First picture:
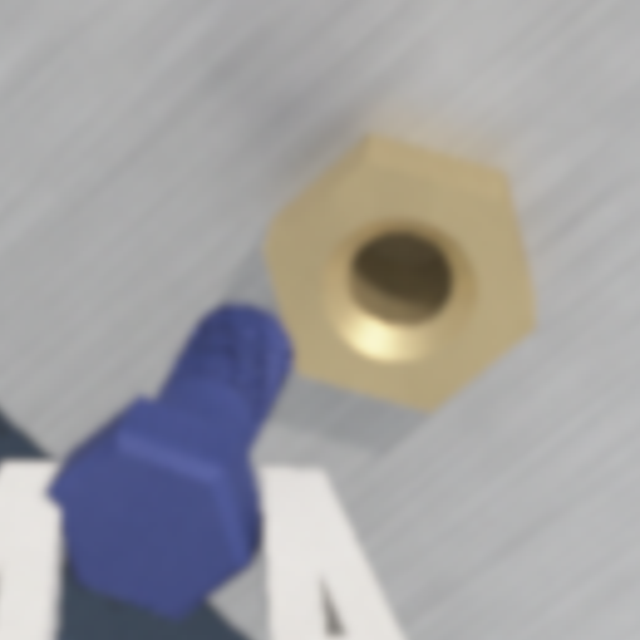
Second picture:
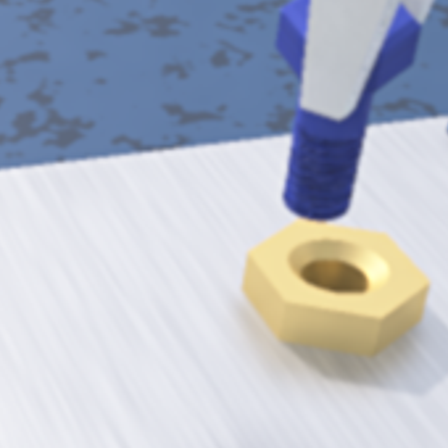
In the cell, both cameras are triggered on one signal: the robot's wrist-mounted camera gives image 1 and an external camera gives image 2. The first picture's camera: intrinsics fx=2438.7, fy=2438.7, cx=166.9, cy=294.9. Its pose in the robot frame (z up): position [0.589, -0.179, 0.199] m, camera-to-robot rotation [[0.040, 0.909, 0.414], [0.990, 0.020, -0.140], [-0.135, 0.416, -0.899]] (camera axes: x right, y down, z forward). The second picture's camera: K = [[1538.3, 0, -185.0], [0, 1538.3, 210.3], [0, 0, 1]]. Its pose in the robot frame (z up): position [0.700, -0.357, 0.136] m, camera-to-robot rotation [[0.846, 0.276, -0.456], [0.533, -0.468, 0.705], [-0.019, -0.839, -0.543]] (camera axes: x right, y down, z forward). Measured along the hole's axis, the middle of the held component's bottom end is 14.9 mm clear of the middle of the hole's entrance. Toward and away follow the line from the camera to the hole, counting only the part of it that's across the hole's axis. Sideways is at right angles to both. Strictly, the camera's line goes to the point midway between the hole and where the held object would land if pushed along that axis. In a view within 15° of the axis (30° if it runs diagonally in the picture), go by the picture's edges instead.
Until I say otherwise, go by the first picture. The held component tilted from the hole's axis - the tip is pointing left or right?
right
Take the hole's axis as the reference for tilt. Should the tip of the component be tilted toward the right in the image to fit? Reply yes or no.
no
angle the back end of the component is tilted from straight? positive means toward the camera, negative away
-2.9°
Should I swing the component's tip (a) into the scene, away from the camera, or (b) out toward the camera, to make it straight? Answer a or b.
a
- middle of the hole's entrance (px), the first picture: (399, 289)
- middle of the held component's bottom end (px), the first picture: (243, 347)
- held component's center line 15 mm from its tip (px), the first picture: (191, 446)
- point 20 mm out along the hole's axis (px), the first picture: (385, 405)
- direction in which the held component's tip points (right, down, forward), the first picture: [0.27, -0.43, 0.86]
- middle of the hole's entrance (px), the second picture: (337, 266)
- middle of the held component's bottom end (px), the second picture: (316, 202)
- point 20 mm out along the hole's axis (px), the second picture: (365, 129)
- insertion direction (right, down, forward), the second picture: [0.02, 0.84, 0.54]
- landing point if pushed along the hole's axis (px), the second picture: (296, 304)
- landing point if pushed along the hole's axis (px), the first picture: (263, 265)
